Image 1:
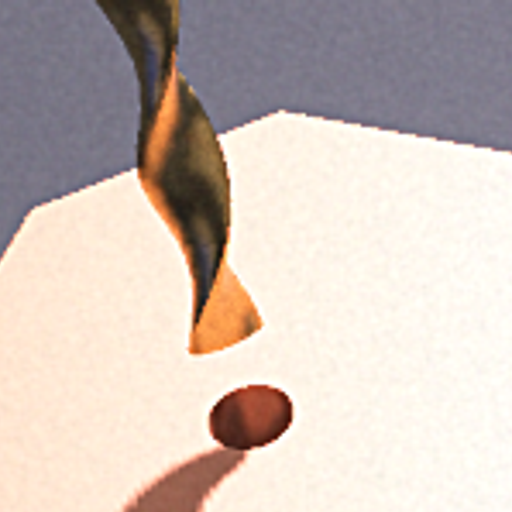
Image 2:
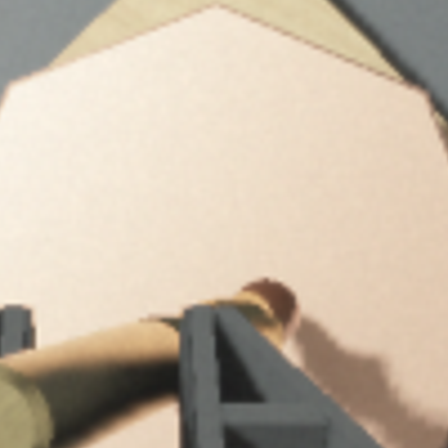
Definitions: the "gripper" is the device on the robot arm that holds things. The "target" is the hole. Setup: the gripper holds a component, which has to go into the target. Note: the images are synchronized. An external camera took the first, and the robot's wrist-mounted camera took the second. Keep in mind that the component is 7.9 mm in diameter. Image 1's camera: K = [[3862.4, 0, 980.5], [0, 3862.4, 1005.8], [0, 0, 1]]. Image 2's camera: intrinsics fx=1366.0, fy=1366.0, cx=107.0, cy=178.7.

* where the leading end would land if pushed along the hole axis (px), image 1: [250, 412]
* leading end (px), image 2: [260, 321]
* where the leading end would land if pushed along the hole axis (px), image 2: [259, 313]
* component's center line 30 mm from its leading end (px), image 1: [147, 39]
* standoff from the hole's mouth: 10.0 mm
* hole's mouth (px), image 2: [265, 313]
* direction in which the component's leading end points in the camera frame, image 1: [0.10, 0.74, 0.66]

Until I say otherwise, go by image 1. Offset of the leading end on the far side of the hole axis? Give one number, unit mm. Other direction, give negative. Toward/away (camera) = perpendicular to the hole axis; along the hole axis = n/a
0.6
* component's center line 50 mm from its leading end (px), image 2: [101, 383]
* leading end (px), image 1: [226, 337]
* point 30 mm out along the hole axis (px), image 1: [173, 182]
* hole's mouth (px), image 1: [251, 417]

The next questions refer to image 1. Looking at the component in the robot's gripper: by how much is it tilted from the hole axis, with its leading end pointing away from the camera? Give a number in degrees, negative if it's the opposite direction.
-14.1

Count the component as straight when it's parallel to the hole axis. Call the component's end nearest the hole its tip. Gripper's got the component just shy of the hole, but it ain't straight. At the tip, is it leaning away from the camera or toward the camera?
Toward
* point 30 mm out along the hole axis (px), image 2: [268, 342]

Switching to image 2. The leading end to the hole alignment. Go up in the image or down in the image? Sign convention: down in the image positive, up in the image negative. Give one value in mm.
0.0
